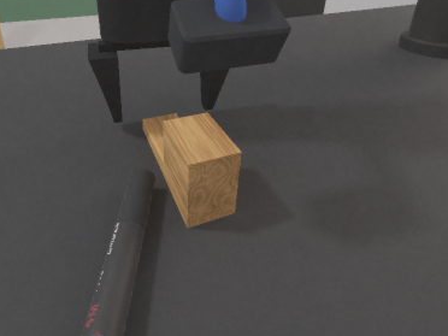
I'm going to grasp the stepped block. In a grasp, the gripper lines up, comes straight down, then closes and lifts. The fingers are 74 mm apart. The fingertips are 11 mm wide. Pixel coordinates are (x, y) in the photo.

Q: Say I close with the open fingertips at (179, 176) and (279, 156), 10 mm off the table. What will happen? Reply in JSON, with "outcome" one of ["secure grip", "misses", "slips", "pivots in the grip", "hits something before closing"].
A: {"outcome": "hits something before closing"}
